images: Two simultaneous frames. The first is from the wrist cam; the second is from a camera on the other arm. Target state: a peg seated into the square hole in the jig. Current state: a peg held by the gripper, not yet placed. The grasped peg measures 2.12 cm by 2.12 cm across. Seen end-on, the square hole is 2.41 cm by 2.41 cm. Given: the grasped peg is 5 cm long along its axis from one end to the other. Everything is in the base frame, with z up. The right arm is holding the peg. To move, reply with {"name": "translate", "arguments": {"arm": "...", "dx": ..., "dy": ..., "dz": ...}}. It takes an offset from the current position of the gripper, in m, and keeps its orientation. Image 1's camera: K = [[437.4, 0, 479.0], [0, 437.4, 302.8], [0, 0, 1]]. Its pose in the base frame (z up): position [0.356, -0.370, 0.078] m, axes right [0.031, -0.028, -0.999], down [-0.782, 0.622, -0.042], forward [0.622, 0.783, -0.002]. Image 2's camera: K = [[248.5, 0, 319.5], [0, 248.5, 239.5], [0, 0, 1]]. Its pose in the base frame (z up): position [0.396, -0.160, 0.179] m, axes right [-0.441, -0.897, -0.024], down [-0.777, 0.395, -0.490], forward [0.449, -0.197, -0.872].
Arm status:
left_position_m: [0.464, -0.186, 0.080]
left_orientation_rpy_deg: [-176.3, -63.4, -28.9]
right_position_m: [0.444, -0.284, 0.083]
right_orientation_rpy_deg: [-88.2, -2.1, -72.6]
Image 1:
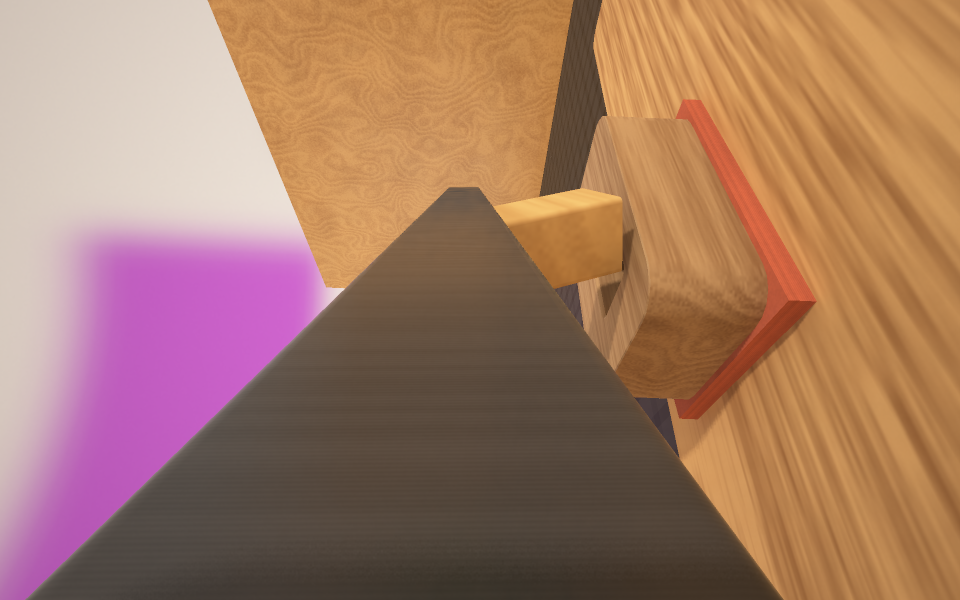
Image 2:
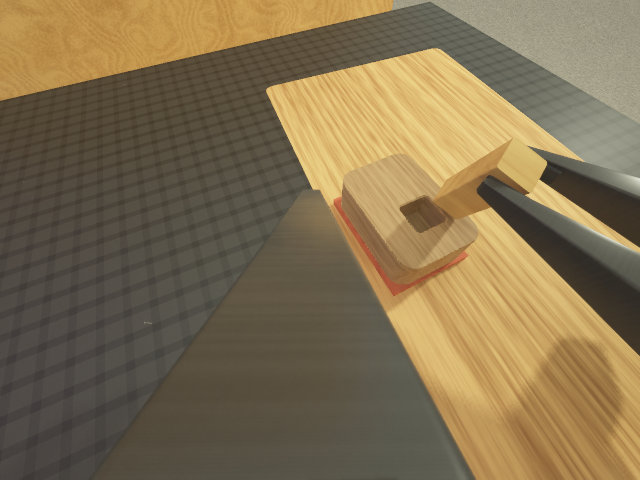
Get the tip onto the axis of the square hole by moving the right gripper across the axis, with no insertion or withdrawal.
{"name": "translate", "arguments": {"arm": "right", "dx": 0.003, "dy": 0.019, "dz": 0.000}}

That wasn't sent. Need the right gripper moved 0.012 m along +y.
{"name": "translate", "arguments": {"arm": "right", "dx": 0.000, "dy": 0.012, "dz": 0.000}}
